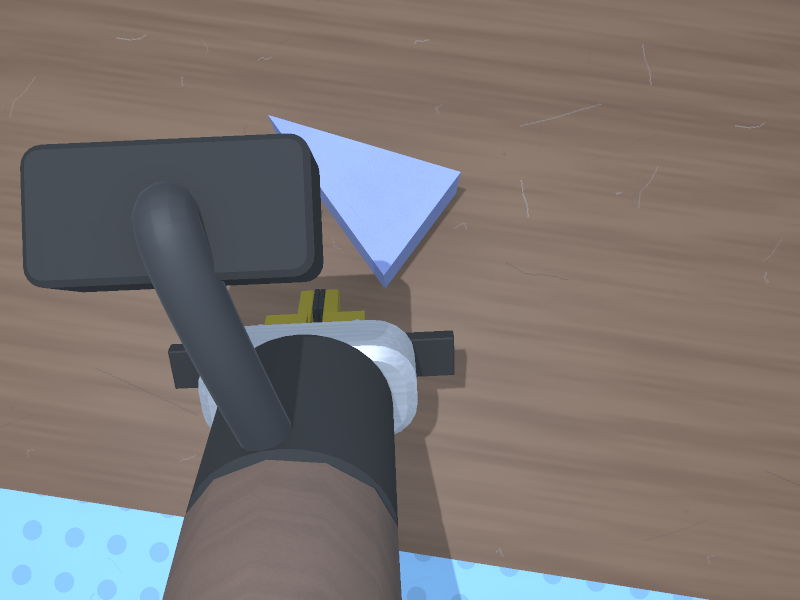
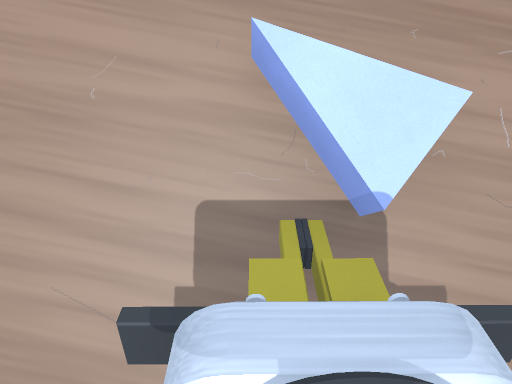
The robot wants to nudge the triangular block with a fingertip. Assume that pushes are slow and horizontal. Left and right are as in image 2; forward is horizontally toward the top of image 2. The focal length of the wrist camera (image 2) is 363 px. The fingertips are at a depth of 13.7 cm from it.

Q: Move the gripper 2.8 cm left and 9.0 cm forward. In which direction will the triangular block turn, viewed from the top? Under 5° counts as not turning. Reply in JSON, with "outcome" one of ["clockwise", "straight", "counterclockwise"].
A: {"outcome": "straight"}

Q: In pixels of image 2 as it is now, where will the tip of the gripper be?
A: [229, 9]

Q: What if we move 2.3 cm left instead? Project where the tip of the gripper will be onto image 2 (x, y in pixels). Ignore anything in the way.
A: [238, 228]

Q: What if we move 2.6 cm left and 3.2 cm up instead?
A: [223, 224]

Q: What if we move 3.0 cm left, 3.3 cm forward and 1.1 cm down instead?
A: [223, 151]
